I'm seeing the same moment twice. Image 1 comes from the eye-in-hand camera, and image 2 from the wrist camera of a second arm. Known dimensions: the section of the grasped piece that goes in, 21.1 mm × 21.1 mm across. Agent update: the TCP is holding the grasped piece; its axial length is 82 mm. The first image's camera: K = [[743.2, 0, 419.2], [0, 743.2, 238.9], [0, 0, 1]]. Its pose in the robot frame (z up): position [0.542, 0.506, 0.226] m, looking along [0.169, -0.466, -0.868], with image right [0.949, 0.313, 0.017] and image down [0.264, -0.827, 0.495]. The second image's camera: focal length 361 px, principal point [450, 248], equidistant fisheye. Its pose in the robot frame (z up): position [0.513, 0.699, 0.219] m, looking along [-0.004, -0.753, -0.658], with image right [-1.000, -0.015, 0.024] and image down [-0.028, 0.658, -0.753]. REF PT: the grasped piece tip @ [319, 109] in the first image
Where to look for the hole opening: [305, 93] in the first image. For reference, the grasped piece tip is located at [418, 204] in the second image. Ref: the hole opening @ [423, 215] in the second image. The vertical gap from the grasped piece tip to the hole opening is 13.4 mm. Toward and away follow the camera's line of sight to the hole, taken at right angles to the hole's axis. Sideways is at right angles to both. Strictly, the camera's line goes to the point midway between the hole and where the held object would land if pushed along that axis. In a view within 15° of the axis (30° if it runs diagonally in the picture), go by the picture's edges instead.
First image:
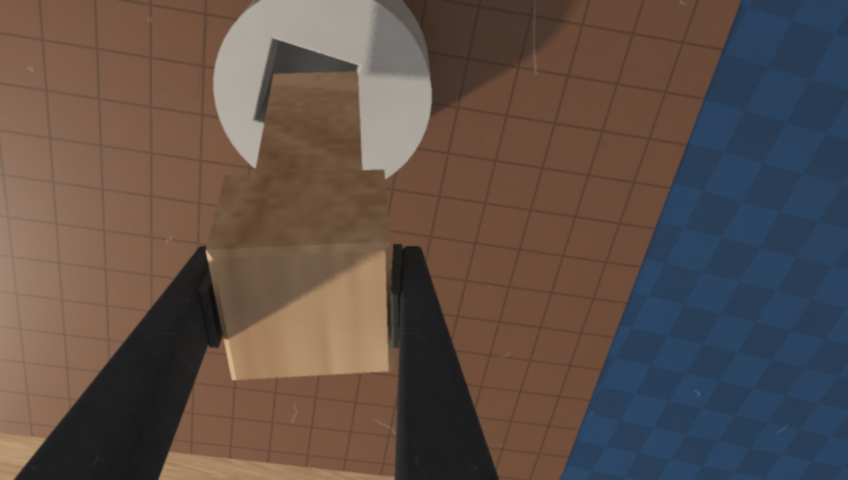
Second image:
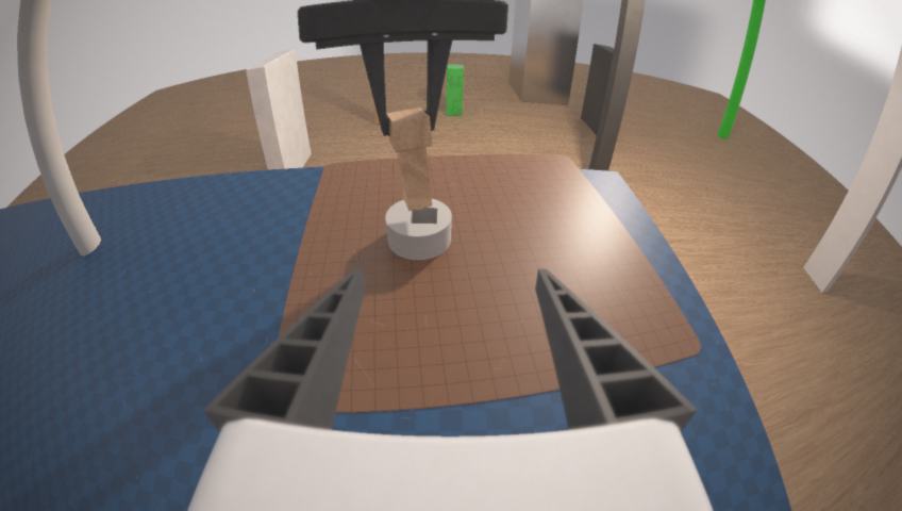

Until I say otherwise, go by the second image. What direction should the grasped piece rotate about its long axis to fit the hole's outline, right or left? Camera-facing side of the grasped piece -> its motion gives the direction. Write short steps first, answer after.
Across its tip, its midline runs from [407, 206] to [428, 201]
Matched to the hole, that would run from [407, 204] to [428, 203]
So it's rolled about 18° right
Answer: left
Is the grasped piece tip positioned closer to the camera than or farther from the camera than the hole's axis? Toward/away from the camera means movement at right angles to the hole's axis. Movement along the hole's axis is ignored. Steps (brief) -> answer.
The second image: tip at [418, 204], hole at [423, 215]
The first image: tip at [319, 109], hole at [305, 93]
Let g be the gap along the axis, d the offset away from the second image's camera, and s the offset to the right in the second image
s ≈ -4.8 mm
In the second image it looks 10.1 mm out along the axis: 0.81 g + 0.59 d + 0.01 s = 10.1
In the first image it looks 2.5 mm out along the axis: 0.34 g + 0.92 d + 0.17 s = 2.5
Solving: g = 13.6 mm, d = -1.4 mm
Answer: closer
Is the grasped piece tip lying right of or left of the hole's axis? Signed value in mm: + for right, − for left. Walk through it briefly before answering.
Tip at [418, 204], hole at [423, 215]
Gap along the axis ≈ 13.4 mm
Pushed straight in, it lands at [418, 216]
Its miss has a component of 5.3 px left
Scale that way ≈ 1.1 px/mm
Offset = 5.3 / 1.1 = 4.8 mm
Answer: -4.8
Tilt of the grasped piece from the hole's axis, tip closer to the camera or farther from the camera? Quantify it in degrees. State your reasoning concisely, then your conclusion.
If it were straight, the grasped piece would be seen about 56° from end-on
It's seen about 61° from end-on
Its tail end leans 61 - 56 = 5° farther from the camera, so its tip points closer to the camera
Answer: 5 degrees closer
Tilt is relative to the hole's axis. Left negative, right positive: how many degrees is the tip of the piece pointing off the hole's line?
5°
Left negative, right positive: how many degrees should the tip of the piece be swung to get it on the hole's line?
-5°
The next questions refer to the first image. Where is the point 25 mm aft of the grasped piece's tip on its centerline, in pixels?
[316, 156]
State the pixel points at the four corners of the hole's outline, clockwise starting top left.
[272, 38], [359, 65], [336, 144], [253, 119]
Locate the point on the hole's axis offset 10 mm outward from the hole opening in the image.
[301, 105]
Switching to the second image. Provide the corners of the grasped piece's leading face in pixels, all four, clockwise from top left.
[405, 201], [425, 197], [430, 206], [410, 211]
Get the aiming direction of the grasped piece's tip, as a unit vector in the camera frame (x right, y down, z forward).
[0.07, 0.80, 0.60]
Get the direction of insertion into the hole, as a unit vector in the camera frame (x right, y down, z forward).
[-0.02, 0.75, 0.66]
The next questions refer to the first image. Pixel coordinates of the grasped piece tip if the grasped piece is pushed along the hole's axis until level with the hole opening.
[324, 92]
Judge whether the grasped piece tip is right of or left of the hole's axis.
right
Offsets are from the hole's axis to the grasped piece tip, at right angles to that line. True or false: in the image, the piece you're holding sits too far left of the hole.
False
